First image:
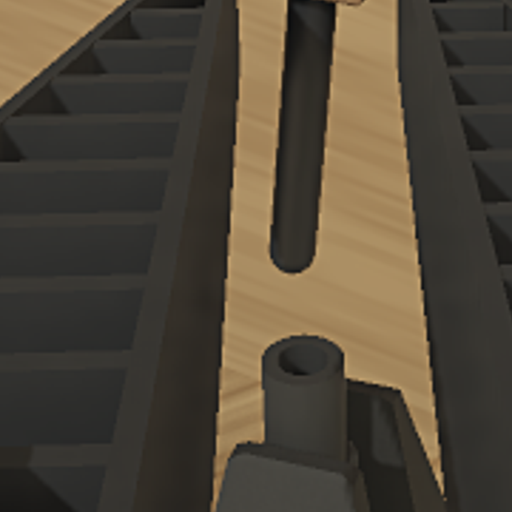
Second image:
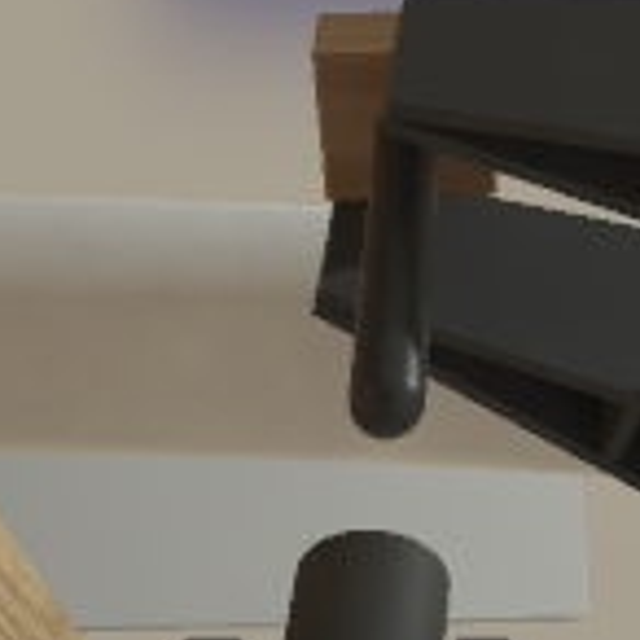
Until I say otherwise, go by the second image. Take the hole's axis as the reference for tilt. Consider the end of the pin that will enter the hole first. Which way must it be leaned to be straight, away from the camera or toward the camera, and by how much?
Away from the camera, 5°
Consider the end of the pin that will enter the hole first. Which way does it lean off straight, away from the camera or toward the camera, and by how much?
Toward the camera, 5°
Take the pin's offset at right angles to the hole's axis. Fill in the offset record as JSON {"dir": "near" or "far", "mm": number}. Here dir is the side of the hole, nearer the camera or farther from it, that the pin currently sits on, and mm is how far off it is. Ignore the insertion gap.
{"dir": "near", "mm": 1}
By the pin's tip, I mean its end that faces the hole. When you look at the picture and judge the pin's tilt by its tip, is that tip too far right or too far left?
The tip is too far right.
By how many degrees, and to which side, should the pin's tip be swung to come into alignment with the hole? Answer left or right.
3 degrees, left
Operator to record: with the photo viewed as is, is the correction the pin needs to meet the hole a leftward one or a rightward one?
Rightward
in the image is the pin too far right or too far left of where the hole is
too far left
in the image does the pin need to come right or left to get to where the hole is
right
